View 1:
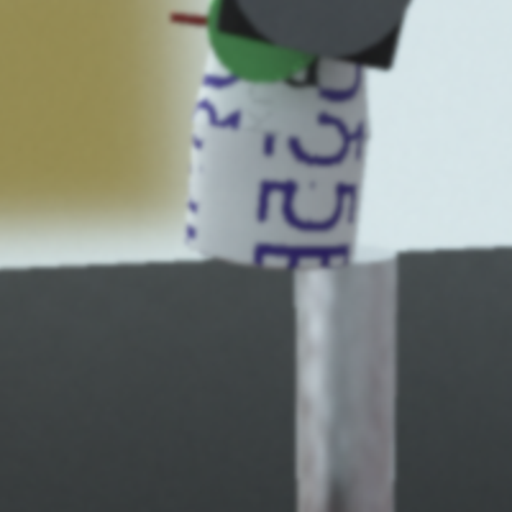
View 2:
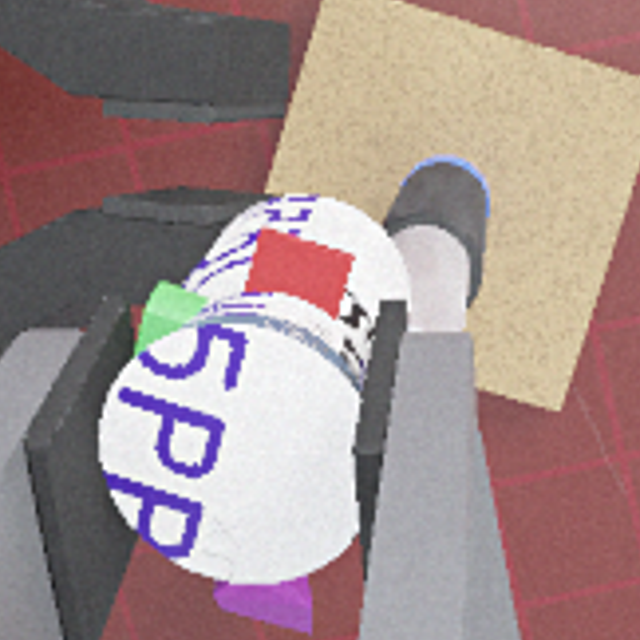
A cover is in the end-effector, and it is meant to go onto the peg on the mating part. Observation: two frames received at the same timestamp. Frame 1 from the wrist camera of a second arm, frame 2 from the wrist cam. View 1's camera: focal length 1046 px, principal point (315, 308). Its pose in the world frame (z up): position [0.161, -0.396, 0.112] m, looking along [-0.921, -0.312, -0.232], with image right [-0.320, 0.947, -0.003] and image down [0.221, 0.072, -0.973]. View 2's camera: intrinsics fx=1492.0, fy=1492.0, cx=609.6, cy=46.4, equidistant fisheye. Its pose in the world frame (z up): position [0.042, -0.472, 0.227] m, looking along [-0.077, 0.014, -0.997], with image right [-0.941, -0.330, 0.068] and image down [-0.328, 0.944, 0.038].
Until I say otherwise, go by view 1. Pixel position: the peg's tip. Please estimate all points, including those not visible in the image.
(346, 253)

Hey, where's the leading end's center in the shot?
(270, 251)

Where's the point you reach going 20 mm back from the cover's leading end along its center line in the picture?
(287, 74)

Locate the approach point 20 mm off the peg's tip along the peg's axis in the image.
(347, 86)

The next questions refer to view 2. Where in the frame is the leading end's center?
(307, 295)

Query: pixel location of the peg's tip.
(390, 384)

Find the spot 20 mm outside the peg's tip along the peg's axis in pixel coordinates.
(372, 447)

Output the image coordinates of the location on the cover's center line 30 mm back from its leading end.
(255, 417)

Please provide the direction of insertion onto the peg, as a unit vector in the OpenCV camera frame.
[-0.07, -0.04, 1.00]

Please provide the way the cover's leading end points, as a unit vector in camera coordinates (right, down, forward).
[-0.06, -0.15, 0.99]

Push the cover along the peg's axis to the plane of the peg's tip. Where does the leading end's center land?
(309, 291)

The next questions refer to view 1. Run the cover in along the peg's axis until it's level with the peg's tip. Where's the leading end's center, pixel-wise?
(270, 265)

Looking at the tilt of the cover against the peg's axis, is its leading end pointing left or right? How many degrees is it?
left, 6°

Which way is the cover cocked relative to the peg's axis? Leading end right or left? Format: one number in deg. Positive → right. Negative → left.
-6

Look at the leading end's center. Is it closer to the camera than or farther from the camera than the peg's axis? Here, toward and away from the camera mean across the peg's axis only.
closer

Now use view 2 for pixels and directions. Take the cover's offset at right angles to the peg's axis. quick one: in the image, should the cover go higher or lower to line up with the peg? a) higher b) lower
b

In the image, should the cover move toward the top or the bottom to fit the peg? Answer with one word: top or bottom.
bottom
